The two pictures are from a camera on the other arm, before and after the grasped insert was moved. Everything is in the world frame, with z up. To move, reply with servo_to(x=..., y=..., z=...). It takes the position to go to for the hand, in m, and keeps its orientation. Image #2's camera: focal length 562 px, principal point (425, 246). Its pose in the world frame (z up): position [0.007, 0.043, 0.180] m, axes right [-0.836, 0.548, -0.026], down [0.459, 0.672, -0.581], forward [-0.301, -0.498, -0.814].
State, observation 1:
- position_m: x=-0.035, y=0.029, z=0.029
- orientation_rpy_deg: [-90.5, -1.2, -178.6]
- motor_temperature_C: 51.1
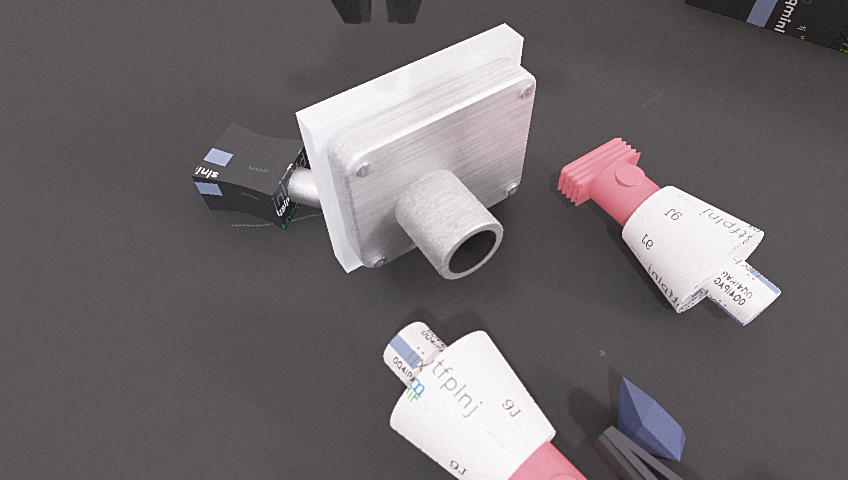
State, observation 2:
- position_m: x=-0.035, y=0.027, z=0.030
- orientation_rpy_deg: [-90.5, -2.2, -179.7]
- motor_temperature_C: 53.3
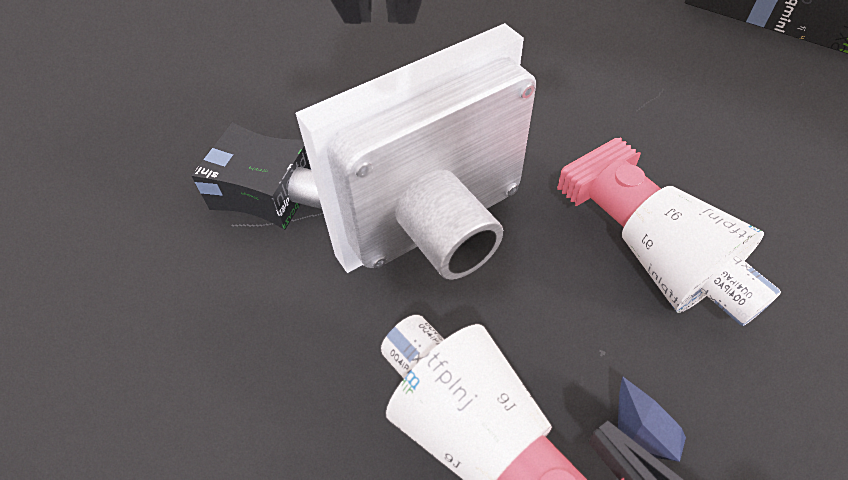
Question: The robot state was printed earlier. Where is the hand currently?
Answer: x=-0.035, y=0.027, z=0.030
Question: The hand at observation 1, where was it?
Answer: x=-0.035, y=0.029, z=0.029
